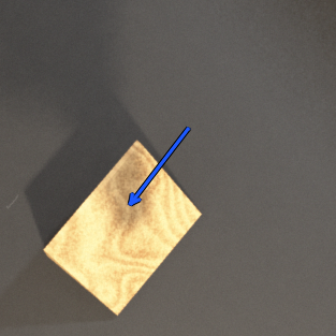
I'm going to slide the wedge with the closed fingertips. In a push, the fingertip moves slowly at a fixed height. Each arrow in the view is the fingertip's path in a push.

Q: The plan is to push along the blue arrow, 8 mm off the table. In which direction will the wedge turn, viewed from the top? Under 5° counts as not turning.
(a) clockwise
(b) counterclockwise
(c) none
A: c

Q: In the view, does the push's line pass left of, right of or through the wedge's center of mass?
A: Through it

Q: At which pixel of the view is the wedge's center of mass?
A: [115, 223]

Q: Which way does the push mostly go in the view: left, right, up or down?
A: down
